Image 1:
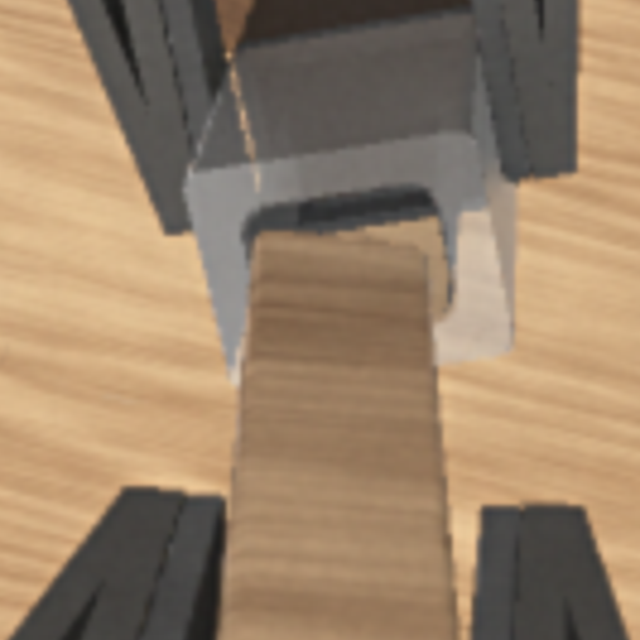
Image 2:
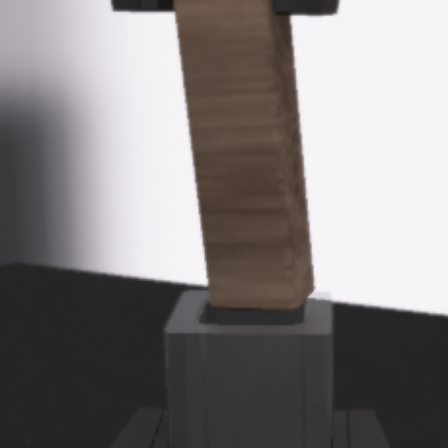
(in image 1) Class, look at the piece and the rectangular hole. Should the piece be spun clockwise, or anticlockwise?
anticlockwise
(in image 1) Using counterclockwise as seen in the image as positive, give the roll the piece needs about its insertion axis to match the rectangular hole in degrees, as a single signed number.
18
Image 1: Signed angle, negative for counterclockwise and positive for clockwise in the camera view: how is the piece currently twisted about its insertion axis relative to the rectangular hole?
18°
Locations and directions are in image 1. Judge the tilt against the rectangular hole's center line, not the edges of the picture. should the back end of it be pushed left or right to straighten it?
left
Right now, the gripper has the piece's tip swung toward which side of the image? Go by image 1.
Left
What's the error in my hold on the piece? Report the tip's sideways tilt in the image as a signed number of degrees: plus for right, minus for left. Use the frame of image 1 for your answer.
-4°
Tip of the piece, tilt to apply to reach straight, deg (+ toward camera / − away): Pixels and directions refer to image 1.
2°
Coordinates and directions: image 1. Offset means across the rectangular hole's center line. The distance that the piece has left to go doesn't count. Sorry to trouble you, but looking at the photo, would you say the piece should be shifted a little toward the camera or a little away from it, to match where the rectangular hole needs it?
toward
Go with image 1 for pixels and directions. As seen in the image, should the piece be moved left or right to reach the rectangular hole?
Right
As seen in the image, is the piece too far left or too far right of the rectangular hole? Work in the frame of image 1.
Too far left
